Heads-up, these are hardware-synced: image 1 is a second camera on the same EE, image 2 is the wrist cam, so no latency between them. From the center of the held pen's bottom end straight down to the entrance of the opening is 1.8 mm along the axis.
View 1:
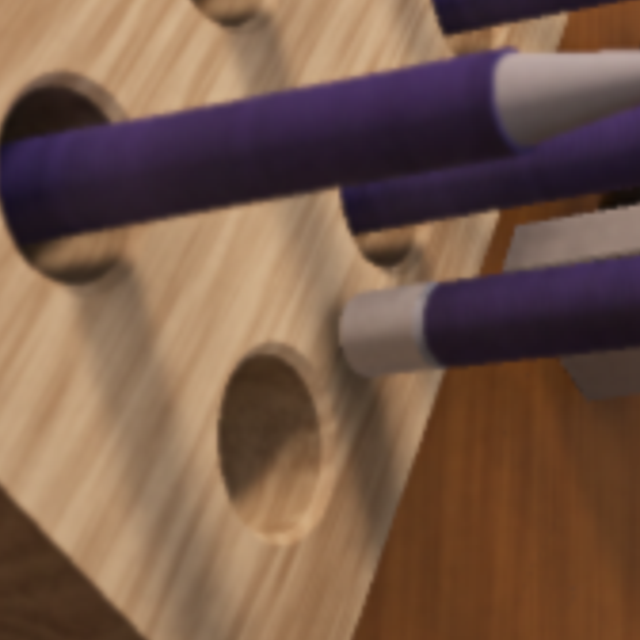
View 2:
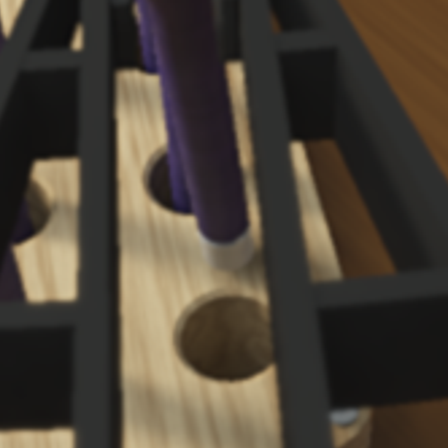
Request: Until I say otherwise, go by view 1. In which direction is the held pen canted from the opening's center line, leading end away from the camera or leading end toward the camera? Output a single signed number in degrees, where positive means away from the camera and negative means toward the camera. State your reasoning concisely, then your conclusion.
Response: If it were straight, the held pen would be seen about 59° from end-on
It's seen about 51° from end-on
Its rear end leans 59 - 51 = 8° toward the camera, so its leading end points away from the camera
So: 8

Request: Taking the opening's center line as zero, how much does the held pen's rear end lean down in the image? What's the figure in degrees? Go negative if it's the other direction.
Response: 2

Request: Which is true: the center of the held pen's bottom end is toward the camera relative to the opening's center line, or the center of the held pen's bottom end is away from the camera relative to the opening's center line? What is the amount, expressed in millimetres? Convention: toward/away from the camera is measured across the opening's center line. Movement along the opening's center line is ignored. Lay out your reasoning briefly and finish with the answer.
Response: View 1: leading end at (359, 334), opening at (279, 442)
View 2: leading end at (228, 251), opening at (231, 334)
Let g be the gap along the axis, d the offset away from view 1's camera, and s the offset downward in view 1
s ≈ -8.0 mm
In view 1 it looks 7.5 mm out along the axis: 0.83 g + 0.55 d + 0.02 s = 7.5
In view 2 it looks 0.5 mm across the axis (right is positive): 0.61 d + 0.79 s = 0.5
Solving: g = 1.8 mm, d = 11.2 mm
So: away, 11.2 mm

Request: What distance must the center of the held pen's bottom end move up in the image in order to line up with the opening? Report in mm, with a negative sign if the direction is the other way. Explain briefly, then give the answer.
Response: Leading end at (359, 334), opening at (279, 442)
Gap along the axis ≈ 1.8 mm
Pushed straight in, it lands at (342, 337)
Its miss has a component of 93.3 px up in the image
Scale that way ≈ 11.6 px/mm
Offset = 93.3 / 11.6 = 8.0 mm
So: -8.0
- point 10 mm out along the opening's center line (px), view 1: (387, 425)
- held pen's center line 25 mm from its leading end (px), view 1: (599, 306)
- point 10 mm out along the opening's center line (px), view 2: (228, 297)
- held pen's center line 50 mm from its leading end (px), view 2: (192, 58)
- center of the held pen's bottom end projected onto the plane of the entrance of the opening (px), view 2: (229, 258)
